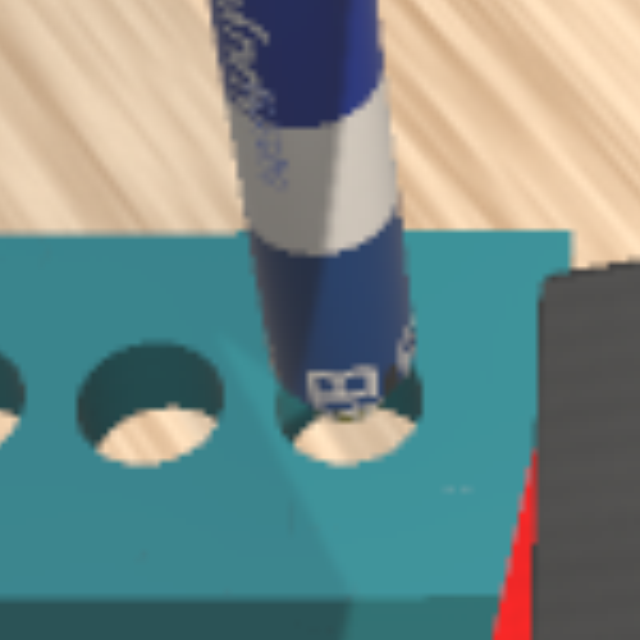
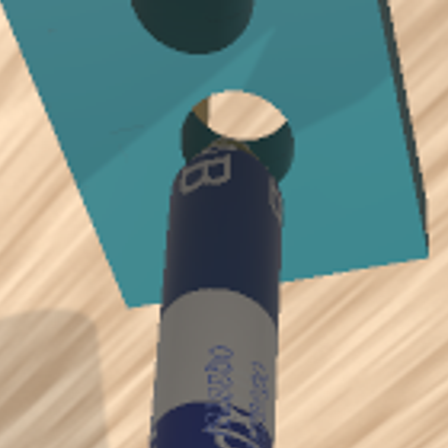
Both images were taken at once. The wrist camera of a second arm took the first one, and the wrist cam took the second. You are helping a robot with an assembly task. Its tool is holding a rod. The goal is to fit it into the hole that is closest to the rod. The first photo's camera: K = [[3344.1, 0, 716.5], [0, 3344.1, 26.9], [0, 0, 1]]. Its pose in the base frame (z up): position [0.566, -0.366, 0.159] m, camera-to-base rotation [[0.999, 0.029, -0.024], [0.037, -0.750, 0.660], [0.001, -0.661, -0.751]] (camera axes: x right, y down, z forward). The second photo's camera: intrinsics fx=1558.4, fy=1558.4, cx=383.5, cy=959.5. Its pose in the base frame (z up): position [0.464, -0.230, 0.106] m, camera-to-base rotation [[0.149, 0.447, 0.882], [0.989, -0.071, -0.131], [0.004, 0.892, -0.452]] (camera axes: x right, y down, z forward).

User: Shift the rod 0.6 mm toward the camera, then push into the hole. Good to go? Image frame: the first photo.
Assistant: No. That move goes the wrong way. Shift the rod 0.6 mm away from the camera. Then guide it straight in.
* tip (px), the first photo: (349, 398)
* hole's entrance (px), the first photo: (349, 401)
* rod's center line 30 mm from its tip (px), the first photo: (302, 65)
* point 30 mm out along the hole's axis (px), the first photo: (303, 71)
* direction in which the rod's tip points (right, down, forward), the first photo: [0.00, 0.66, 0.75]
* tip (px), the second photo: (229, 158)
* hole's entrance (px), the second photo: (237, 145)
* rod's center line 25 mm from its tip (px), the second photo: (214, 396)
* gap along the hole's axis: 1.2 mm
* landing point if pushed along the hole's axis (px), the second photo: (230, 148)
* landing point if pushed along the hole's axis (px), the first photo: (351, 410)
